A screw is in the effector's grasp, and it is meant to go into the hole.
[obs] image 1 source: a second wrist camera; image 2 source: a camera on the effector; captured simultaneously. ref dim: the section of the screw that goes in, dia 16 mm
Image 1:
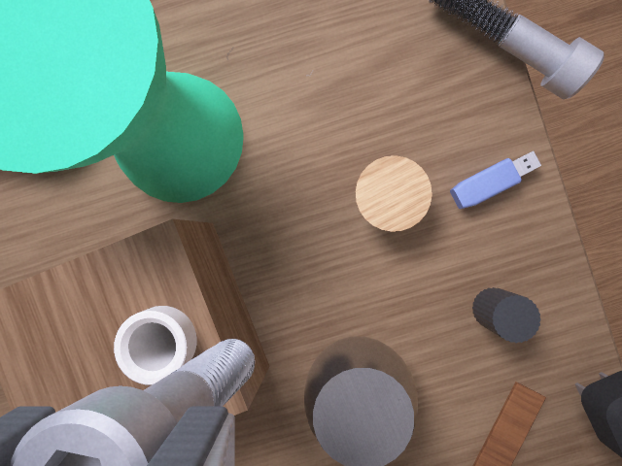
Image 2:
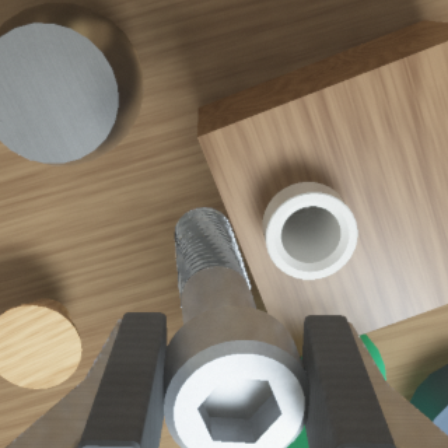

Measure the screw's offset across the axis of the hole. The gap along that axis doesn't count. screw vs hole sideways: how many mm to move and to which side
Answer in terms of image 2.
29.5 mm, right
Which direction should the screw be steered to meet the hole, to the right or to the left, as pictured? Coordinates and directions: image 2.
It should be steered to the right.
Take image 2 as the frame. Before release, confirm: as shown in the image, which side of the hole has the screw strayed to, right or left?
Left
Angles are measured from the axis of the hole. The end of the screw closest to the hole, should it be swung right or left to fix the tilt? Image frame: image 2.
It should be swung right.
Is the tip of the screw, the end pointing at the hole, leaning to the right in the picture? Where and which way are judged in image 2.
No
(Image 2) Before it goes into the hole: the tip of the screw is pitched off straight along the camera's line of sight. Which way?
Toward the lens
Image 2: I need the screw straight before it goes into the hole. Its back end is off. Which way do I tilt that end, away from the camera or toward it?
Toward the camera.
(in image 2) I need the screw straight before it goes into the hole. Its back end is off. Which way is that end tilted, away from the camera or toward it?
Away from the camera.
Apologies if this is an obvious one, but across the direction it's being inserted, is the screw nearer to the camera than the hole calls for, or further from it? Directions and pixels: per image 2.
nearer
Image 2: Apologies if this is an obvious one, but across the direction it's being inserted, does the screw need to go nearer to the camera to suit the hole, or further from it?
further
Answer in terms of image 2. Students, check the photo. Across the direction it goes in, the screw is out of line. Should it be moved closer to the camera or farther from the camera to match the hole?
Farther
